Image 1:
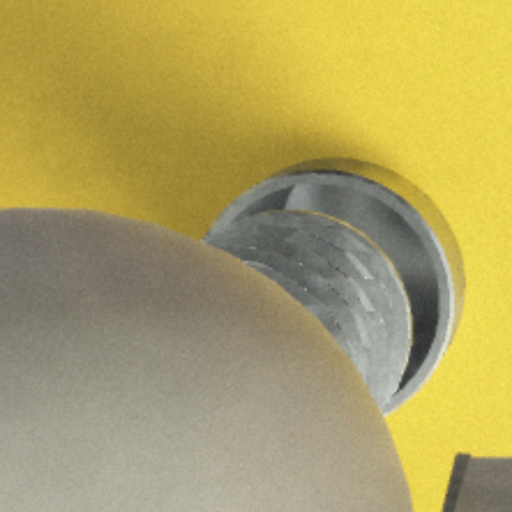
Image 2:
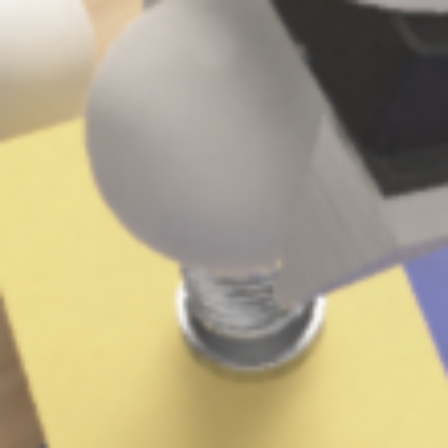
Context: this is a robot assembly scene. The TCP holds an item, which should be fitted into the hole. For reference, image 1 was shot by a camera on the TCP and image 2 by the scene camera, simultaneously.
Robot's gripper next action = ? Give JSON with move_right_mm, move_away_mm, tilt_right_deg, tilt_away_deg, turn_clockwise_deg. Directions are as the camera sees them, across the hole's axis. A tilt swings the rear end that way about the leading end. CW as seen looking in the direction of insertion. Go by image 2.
{"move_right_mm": 0.0, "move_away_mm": 0.2, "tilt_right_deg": 0, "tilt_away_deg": 0, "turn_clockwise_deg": 0}
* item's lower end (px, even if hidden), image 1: (294, 326)
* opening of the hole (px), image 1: (320, 302)
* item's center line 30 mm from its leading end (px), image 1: (174, 447)
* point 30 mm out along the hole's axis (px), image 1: (214, 409)
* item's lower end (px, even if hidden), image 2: (248, 282)
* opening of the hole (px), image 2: (250, 301)
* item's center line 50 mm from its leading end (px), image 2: (229, 148)
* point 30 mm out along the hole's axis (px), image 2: (240, 225)
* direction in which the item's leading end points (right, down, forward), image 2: [0.07, 0.53, 0.84]
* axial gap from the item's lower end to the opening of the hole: 8.1 mm
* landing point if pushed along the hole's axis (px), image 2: (250, 302)
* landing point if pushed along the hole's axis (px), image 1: (318, 301)

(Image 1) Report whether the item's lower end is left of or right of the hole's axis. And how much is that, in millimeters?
left, 0.2 mm
